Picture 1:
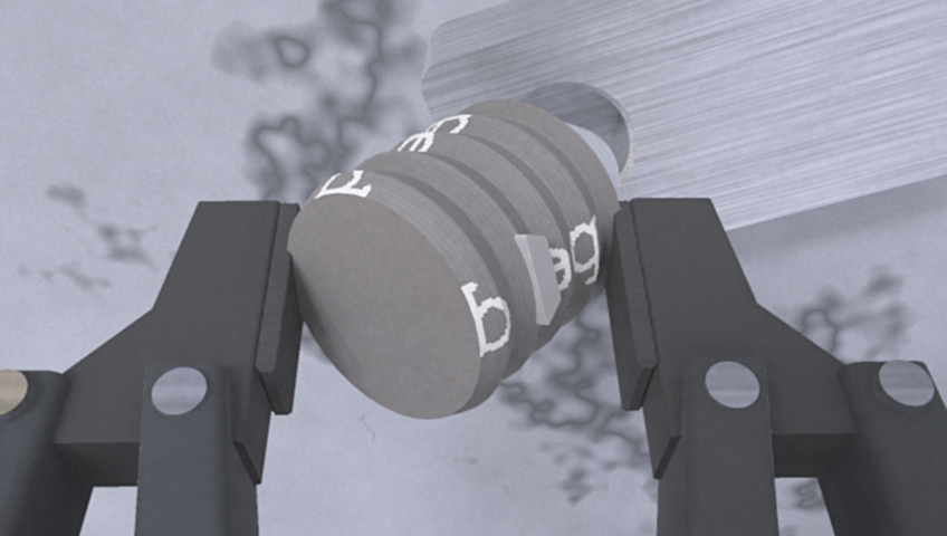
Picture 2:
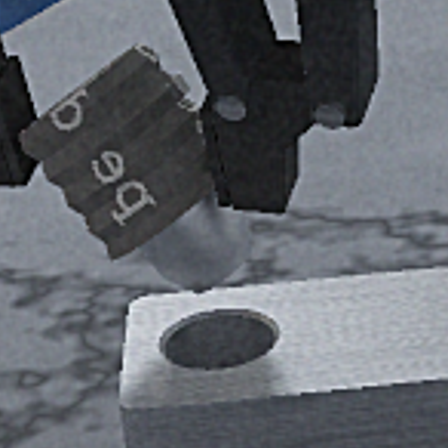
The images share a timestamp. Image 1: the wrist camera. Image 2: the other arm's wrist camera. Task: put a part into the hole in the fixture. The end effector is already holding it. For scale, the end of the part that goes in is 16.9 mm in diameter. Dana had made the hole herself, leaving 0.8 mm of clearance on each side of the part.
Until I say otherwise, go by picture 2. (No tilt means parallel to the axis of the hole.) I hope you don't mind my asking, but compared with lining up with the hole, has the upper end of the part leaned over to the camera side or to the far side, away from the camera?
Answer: Far side
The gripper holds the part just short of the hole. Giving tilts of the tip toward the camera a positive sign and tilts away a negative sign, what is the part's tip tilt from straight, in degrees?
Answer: +16.2°
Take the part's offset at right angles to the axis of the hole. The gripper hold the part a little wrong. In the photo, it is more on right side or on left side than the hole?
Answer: Right side
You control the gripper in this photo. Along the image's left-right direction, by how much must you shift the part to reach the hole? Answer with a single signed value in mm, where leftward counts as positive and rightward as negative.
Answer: +2.1 mm
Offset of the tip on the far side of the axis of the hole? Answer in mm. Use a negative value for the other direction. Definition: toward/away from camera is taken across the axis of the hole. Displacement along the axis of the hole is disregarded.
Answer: +2.2
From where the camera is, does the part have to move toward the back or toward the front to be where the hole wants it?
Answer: front
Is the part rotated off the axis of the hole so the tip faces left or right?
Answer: right
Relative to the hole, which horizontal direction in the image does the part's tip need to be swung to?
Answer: Left
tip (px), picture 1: (578, 169)
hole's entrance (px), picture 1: (563, 151)
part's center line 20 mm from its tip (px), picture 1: (486, 234)
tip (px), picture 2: (224, 272)
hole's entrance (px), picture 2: (219, 338)
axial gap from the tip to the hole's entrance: 10.8 mm
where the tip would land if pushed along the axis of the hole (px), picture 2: (231, 330)
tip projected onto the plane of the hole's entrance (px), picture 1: (572, 132)
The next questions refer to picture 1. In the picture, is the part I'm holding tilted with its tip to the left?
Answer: No
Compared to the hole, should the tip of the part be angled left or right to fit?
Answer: Left.
